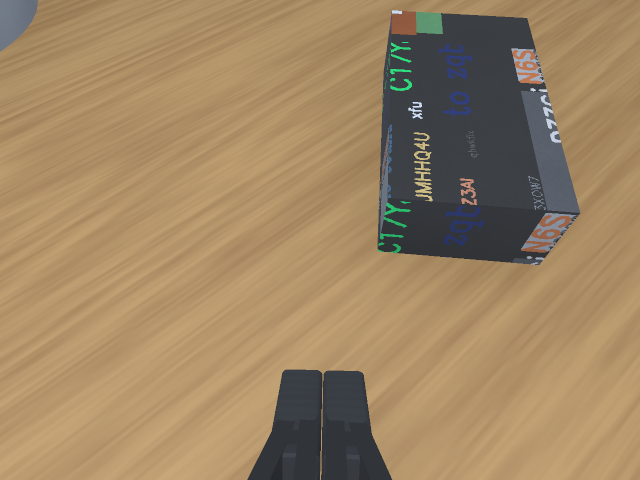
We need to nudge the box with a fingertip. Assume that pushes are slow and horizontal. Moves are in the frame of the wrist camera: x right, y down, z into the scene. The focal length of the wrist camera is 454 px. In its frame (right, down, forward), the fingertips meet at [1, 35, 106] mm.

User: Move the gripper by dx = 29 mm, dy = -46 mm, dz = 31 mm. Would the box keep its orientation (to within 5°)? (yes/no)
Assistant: yes
